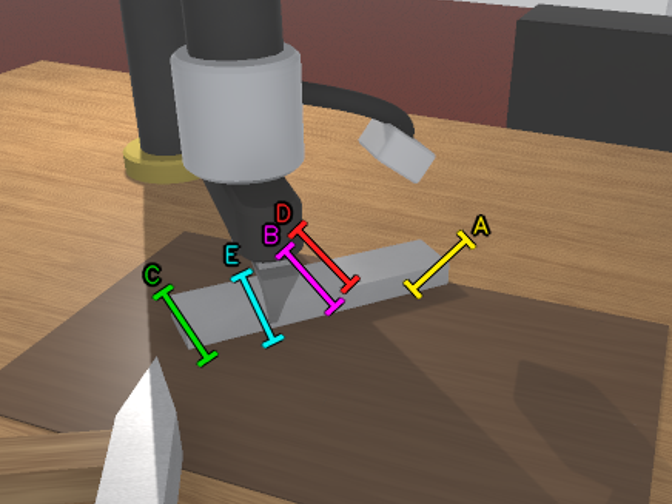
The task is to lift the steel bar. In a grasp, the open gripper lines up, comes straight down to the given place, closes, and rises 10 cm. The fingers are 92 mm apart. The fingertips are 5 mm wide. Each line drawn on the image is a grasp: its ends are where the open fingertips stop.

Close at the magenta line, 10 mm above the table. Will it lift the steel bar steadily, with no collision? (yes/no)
yes
